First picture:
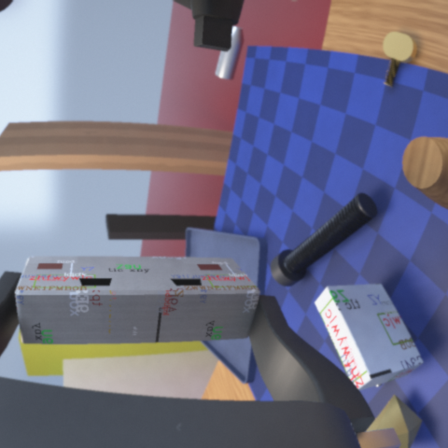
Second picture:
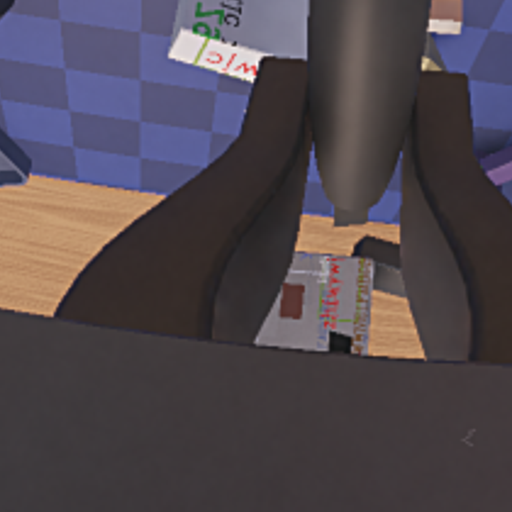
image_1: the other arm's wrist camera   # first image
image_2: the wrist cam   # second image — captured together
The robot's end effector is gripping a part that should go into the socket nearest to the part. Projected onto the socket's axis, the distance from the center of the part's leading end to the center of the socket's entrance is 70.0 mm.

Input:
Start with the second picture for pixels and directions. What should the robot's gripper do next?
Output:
It's lined up and straight, so slide it straight in.
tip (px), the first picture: (213, 47)
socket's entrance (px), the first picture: (187, 282)
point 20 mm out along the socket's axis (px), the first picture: (195, 221)
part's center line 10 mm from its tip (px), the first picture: (215, 14)
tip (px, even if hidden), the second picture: (352, 199)
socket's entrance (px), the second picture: (339, 353)
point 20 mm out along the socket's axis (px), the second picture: (342, 321)
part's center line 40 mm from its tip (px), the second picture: (367, 26)
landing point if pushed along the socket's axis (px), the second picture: (339, 353)
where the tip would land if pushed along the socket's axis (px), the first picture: (187, 281)
